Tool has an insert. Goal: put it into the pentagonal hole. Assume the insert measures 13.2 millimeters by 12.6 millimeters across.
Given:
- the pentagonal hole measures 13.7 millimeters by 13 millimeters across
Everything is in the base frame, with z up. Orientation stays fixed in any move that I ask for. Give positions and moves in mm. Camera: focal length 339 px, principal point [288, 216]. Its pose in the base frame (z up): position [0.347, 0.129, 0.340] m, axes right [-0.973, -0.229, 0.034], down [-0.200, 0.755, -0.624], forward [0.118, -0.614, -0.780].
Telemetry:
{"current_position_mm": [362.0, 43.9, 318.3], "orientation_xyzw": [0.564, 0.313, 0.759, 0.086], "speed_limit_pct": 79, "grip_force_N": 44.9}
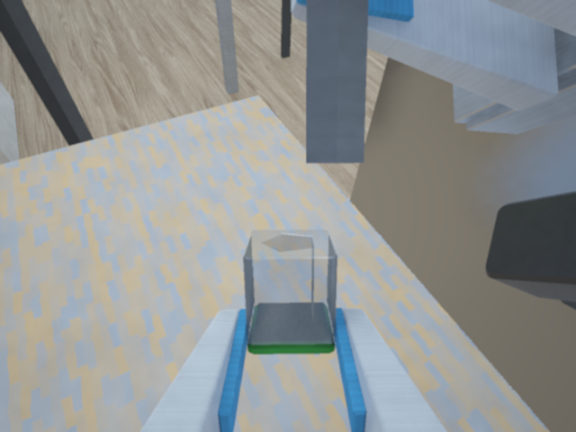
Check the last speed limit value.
79%

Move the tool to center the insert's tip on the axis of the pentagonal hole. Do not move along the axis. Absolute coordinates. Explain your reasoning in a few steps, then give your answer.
Now at [362.0, 43.9, 318.3]
Move by [10.4, 2.0, -0.8]
x: 362.0 + 10.4 = 372.4
y: 43.9 + 2.0 = 45.9
z: 318.3 - 0.8 = 317.5
Final answer: [372.4, 45.9, 317.5]
